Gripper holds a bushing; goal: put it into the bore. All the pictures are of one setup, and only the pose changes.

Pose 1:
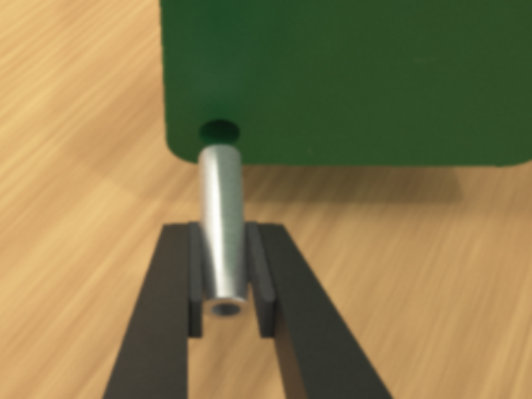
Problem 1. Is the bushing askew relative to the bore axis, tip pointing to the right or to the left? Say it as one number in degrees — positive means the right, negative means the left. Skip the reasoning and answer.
-0.4
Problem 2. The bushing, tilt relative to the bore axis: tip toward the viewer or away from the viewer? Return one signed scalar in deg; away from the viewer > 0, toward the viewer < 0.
0.0
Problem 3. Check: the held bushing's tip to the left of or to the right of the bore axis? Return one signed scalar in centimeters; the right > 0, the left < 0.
-0.01
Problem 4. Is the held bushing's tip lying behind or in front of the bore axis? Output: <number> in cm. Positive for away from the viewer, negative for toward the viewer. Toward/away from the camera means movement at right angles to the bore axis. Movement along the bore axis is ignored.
0.01
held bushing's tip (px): (219, 158)
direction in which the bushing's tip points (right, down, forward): [0.00, -0.76, 0.65]

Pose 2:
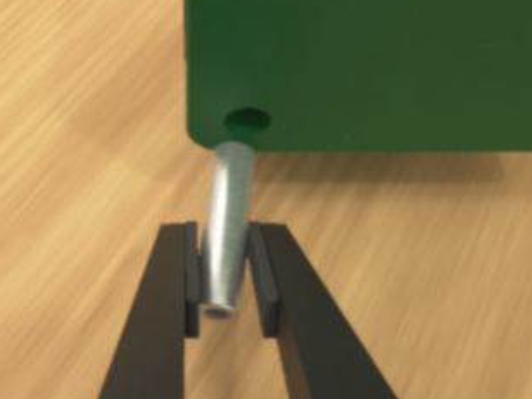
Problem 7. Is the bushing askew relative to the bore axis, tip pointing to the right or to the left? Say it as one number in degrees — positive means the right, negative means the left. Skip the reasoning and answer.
7.6
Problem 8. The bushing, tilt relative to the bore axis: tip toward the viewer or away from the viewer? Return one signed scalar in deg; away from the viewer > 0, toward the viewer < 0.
1.6
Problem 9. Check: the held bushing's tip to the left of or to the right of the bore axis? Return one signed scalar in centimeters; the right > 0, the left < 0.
-0.23
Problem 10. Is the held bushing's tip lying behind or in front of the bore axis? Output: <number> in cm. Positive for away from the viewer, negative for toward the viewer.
0.78
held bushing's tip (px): (234, 154)
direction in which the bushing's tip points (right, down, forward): [0.13, -0.82, 0.56]
